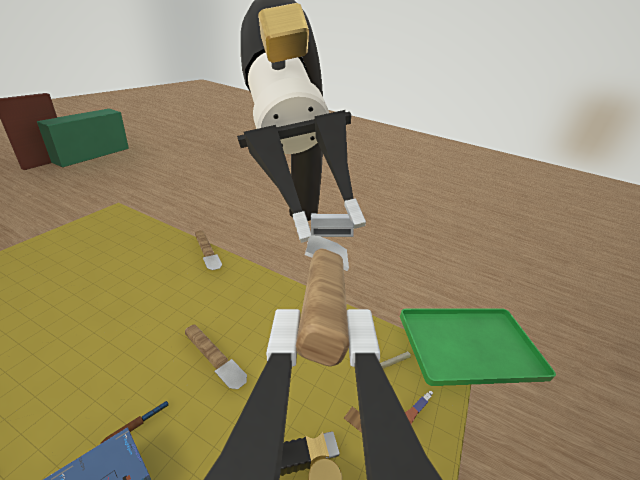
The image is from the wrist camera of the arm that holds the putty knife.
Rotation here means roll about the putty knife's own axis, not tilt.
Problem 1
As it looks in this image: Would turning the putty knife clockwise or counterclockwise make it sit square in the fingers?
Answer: counterclockwise

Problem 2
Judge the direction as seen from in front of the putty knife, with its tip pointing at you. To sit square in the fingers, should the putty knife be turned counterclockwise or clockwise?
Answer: clockwise
